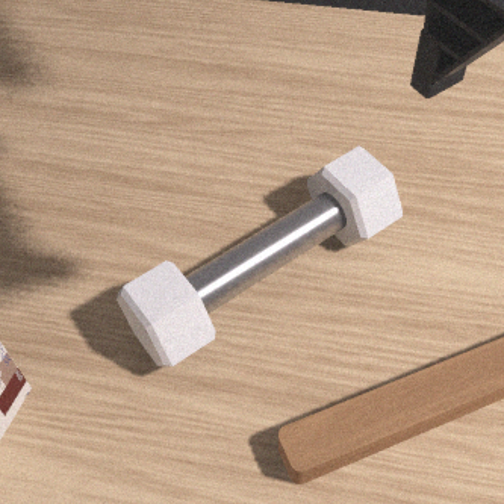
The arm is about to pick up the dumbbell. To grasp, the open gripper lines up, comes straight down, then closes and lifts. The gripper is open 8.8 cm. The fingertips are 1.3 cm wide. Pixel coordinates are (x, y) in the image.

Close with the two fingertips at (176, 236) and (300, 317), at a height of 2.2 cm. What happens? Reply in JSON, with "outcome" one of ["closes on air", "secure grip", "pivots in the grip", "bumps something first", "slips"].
{"outcome": "pivots in the grip"}
